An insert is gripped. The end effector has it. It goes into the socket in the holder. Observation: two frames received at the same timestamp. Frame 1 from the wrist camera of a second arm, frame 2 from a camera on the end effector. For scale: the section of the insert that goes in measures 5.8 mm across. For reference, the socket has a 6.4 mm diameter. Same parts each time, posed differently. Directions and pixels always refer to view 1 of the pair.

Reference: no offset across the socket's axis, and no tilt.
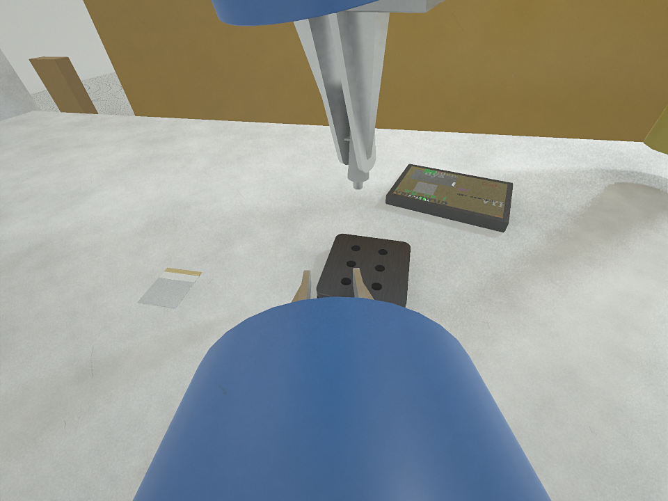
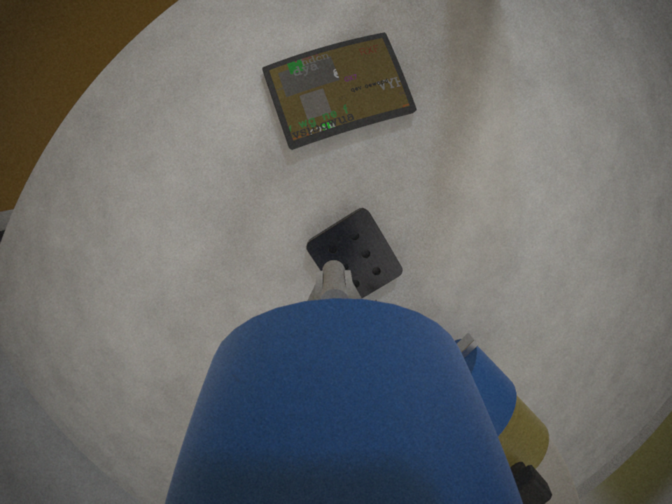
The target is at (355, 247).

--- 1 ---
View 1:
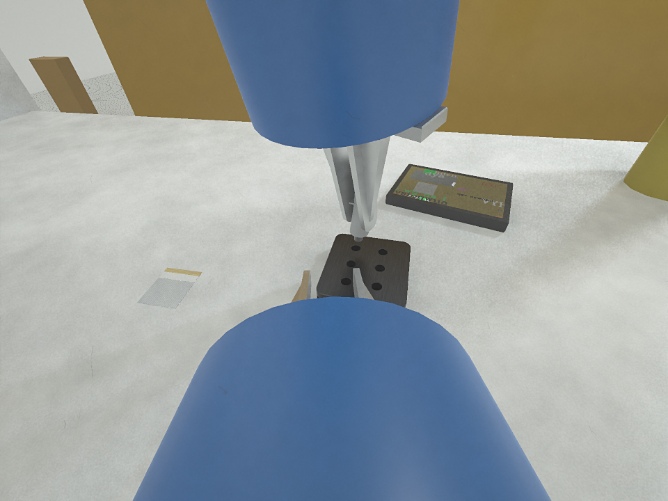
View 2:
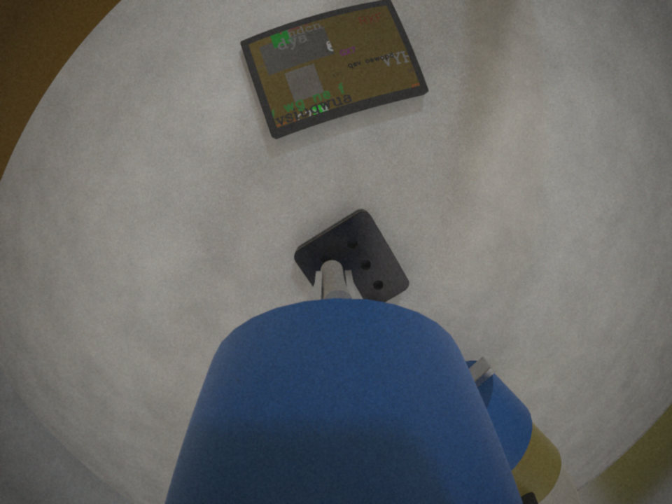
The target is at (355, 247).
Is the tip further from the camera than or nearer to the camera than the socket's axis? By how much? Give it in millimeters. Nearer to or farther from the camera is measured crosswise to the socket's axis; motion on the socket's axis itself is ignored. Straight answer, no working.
3.1 mm nearer
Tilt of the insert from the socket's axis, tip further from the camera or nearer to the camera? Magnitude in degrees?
0.5 degrees further
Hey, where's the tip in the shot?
(358, 239)
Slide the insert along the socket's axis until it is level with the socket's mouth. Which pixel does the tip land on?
(357, 250)

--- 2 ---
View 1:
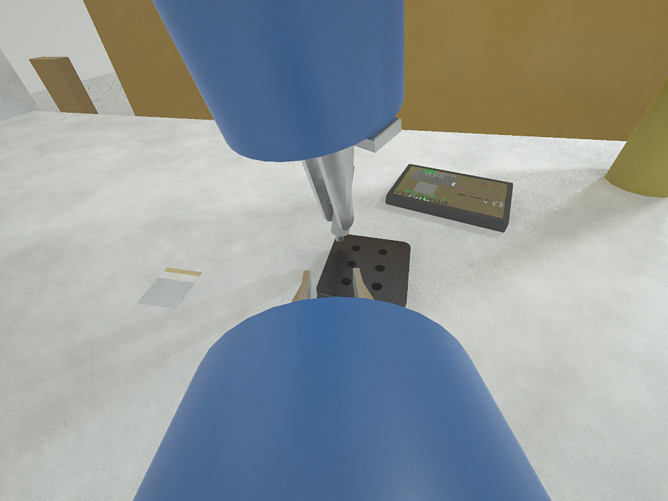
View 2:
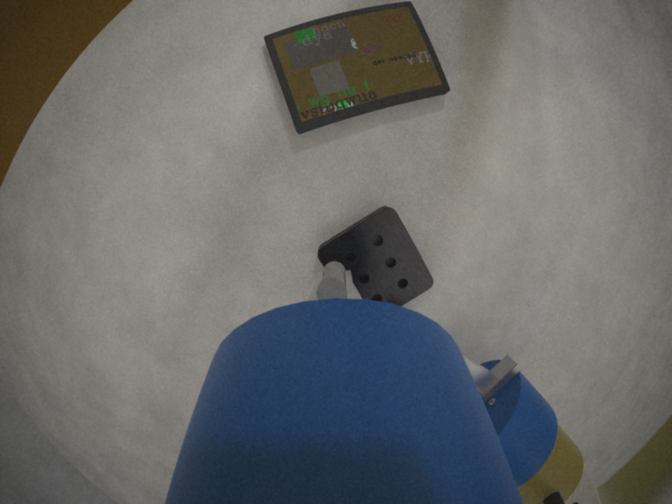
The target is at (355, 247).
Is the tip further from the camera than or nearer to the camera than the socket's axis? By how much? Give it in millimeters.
2.0 mm further
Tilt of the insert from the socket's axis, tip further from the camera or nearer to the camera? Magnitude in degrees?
6.5 degrees nearer
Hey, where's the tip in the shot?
(339, 239)
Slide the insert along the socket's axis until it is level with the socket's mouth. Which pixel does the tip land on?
(339, 245)

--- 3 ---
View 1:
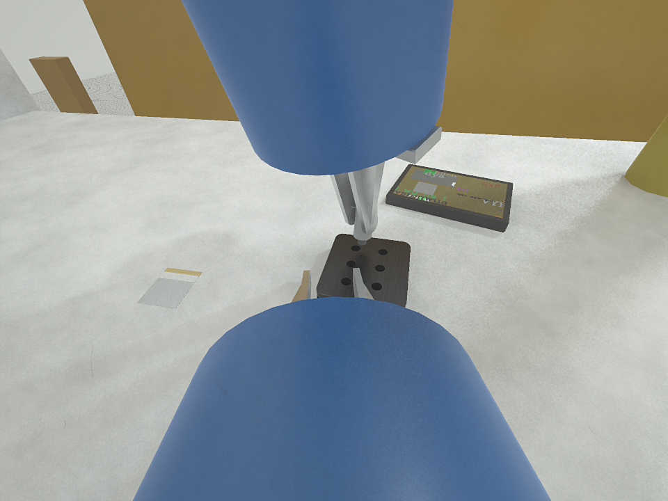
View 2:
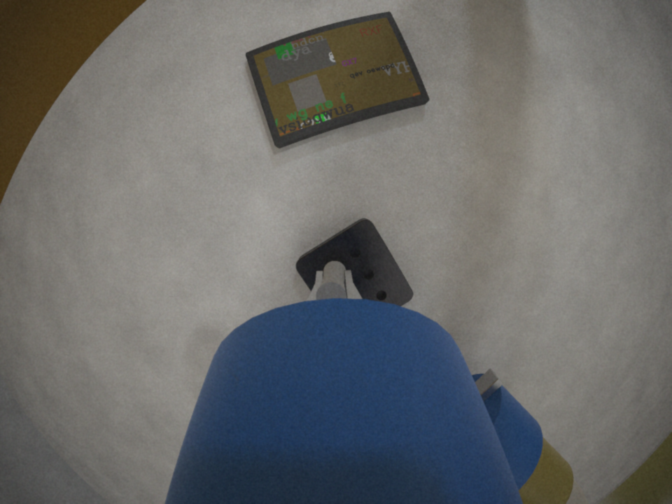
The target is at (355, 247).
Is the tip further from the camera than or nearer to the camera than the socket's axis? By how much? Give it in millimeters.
1.6 mm nearer
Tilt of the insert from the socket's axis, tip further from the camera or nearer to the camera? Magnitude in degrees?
2.5 degrees nearer
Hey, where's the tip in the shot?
(362, 242)
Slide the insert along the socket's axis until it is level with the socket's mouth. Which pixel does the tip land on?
(361, 249)
